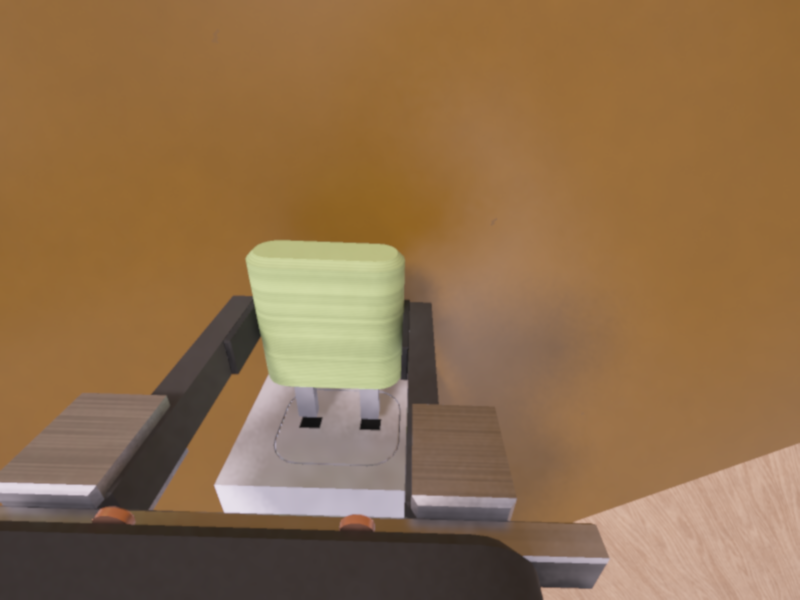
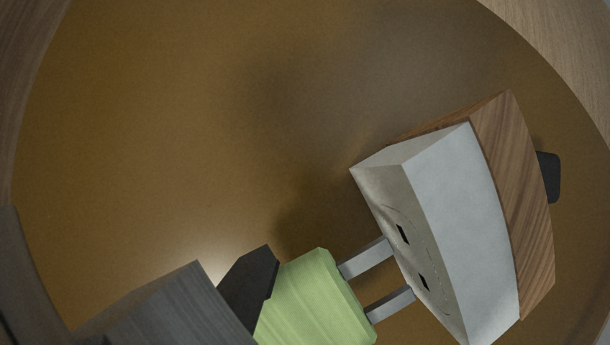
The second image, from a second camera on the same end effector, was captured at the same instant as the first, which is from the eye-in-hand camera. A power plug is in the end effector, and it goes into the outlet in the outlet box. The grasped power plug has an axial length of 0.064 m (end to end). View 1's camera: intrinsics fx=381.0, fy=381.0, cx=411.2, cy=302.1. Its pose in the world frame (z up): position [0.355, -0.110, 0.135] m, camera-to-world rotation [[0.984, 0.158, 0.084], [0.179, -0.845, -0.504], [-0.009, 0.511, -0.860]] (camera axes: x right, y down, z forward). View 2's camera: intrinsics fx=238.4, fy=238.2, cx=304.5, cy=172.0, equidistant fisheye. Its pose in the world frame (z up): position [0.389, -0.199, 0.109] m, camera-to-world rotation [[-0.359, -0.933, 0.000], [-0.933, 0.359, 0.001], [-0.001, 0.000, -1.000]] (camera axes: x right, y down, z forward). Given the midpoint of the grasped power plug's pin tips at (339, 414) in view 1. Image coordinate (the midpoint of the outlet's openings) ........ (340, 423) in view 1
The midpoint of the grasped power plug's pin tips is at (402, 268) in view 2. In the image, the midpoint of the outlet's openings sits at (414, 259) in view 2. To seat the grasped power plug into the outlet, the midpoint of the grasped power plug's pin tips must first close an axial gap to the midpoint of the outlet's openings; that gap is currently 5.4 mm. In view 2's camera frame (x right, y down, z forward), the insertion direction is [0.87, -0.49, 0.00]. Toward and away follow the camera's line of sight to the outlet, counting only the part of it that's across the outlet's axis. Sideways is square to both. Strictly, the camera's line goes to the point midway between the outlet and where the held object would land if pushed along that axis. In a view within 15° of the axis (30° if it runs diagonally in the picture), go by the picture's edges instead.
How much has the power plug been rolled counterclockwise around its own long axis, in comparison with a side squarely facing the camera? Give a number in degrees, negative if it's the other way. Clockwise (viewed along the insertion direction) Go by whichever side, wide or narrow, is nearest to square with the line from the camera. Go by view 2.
-32

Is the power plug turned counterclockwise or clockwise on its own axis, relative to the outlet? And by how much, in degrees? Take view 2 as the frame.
0 deg

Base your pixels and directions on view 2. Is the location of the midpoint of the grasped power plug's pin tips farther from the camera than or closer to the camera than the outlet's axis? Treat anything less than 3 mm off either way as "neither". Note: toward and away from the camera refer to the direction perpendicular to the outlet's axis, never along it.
neither
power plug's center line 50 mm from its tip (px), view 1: (329, 294)
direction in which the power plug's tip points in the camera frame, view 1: [-0.04, 0.86, 0.51]
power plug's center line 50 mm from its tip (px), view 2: (275, 331)
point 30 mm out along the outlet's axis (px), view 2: (338, 303)
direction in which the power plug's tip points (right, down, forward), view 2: [0.87, -0.49, 0.00]
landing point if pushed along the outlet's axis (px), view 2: (415, 260)
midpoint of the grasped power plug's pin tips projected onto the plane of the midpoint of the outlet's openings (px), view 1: (340, 424)
